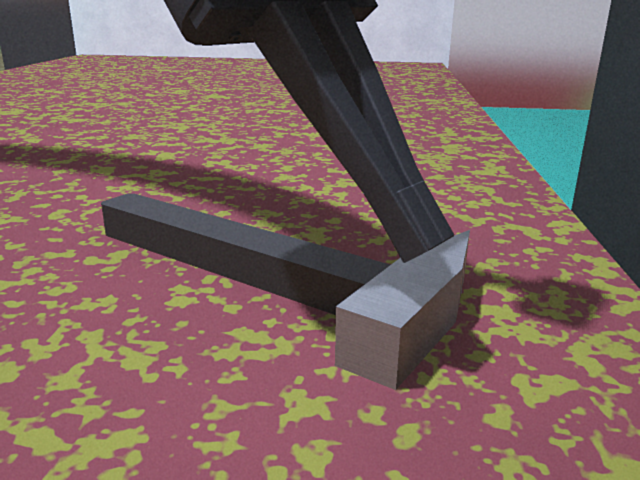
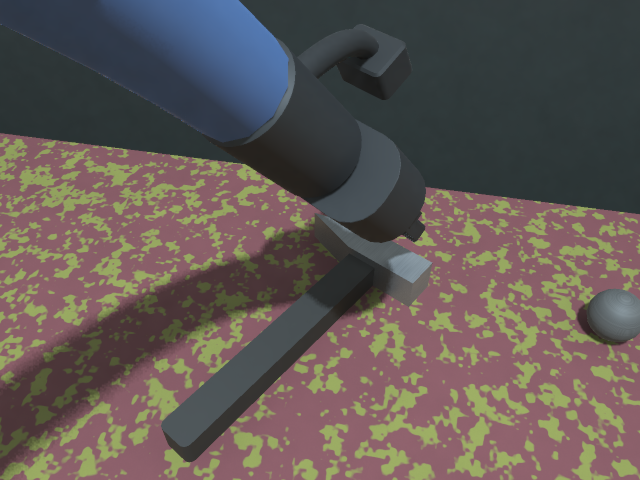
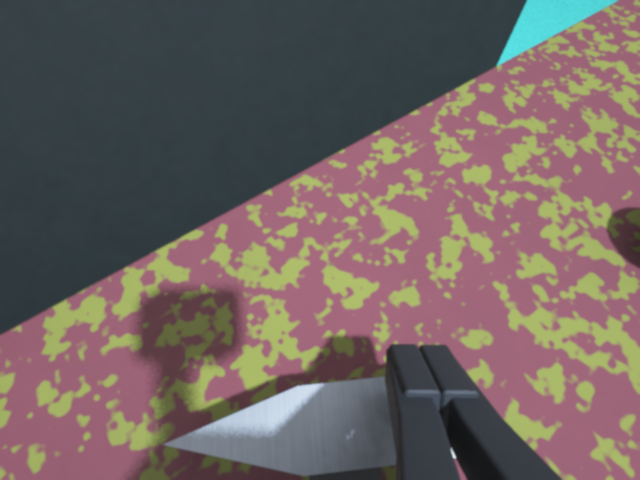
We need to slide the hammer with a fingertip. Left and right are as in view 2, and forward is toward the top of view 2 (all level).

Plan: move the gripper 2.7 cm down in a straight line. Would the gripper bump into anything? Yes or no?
Yes
